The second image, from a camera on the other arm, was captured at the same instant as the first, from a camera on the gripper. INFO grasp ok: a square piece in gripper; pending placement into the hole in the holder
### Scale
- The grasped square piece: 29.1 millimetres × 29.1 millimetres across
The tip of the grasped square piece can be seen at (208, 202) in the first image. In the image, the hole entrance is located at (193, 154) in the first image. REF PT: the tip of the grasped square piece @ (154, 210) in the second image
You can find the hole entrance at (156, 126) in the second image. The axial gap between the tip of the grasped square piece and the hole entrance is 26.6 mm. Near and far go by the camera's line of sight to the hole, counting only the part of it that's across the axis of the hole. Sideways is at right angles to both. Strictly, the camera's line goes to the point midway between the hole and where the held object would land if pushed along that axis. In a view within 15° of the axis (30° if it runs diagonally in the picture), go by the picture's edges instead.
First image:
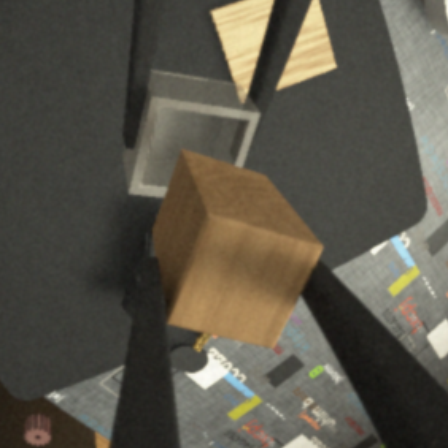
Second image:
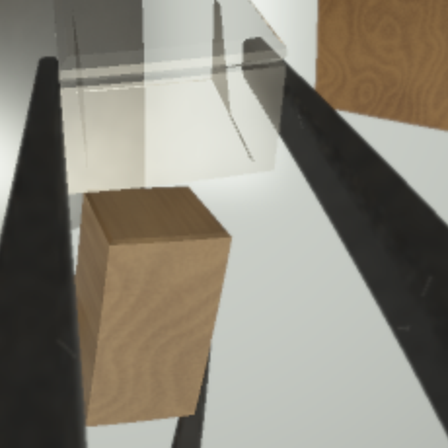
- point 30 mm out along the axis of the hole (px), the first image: (212, 202)
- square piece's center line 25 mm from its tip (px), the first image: (220, 231)
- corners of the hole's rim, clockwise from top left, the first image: (160, 109), (247, 121), (222, 194), (141, 186)
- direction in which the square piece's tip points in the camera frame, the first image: [0.03, -0.29, 0.96]
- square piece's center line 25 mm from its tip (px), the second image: (142, 295)
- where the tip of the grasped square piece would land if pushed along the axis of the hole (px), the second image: (155, 120)
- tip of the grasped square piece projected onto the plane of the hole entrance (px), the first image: (192, 159)

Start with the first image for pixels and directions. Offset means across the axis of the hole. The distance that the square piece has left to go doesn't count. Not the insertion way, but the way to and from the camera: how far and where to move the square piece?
2.1 mm closer to the camera

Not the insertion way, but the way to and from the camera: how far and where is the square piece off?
2.1 mm too far from the camera

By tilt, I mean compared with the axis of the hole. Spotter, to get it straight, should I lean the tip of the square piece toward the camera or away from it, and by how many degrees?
Toward the camera, 17°

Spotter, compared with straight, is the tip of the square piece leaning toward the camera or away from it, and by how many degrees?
Away from the camera, 17°

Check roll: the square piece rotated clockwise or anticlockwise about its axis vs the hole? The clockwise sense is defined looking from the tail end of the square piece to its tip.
clockwise

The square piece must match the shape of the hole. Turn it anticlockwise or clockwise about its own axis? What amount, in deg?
7° anticlockwise

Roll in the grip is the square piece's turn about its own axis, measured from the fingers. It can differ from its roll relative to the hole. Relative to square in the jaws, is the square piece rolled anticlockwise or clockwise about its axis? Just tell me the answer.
clockwise

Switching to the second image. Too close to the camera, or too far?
Too far.

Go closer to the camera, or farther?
Closer.
